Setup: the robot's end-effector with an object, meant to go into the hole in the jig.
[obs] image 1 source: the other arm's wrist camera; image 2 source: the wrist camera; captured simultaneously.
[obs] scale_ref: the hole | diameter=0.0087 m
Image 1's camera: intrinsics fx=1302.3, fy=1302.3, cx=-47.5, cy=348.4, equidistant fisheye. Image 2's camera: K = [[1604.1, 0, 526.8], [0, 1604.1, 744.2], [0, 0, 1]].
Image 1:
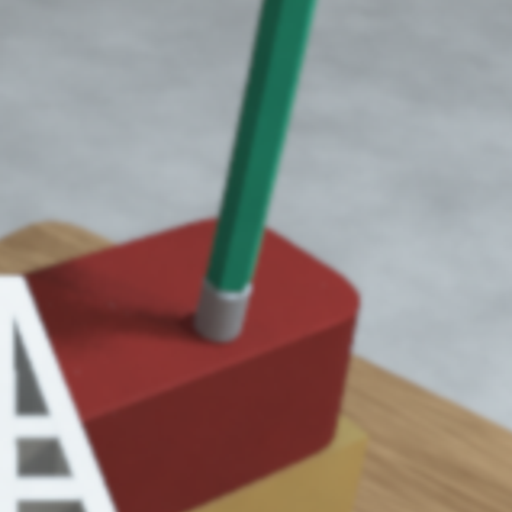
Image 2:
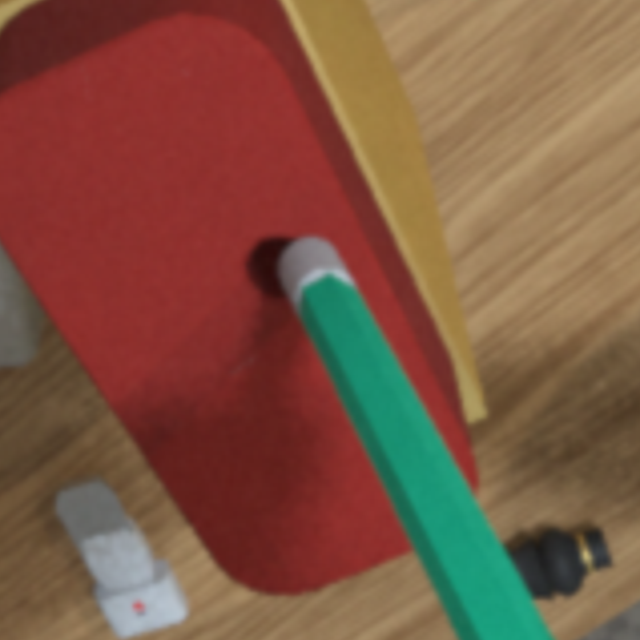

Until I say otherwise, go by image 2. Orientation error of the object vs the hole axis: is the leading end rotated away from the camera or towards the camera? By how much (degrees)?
away, 2 degrees
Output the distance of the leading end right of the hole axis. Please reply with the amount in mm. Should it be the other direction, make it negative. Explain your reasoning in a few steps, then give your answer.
Leading end at [307, 264], hole at [278, 270]
Gap along the axis ≈ 0.7 mm
Pushed straight in, it lands at [307, 262]
Its miss has a component of 29.5 px right
Scale that way ≈ 7.48 px/mm
Offset = 29.5 / 7.48 = 3.9 mm
Answer: 3.9
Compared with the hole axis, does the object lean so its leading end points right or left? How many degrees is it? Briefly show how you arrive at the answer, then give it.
Leading end at [307, 264]
50 mm back along its center line: [406, 450]
If it were straight, that would be at [328, 471]
The difference has a component of 79.1 px right
At about 8.96 px/mm, that's 79.1 / 8.96 = 8.8 mm
Its rear end leans asin(8.8 / 50) = 10° that way, so its leading end points left
Answer: left, 10 degrees
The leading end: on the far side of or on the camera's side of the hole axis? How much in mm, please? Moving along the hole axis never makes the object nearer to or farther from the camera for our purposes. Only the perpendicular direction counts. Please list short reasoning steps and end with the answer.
Image 2: leading end at [307, 264], hole at [278, 270]
Image 1: leading end at [216, 329], hole at [203, 321]
Let g be the gap along the axis, d the offset away from image 2's camera, and s the offset to the right in image 2
s ≈ 3.9 mm
In image 2 it looks -0.7 mm out along the axis: 0.45 g + 0.89 d - 0.02 s = -0.7
In image 1 it looks -1.2 mm out along the axis: 0.85 g - 0.18 d - 0.5 s = -1.2
Solving: g = 0.7 mm, d = -1.0 mm
Answer: camera's side, 1.0 mm
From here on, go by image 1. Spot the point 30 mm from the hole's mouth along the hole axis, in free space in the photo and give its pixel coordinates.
[219, 168]
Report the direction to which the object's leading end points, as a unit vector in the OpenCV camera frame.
[-0.04, 0.72, 0.69]
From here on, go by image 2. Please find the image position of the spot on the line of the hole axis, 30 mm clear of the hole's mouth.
[286, 385]
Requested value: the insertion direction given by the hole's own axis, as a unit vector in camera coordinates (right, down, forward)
[-0.14, -0.68, 0.72]
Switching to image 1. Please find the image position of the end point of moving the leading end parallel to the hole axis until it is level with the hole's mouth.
[215, 332]
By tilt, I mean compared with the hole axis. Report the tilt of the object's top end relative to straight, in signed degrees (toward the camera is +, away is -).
+9°
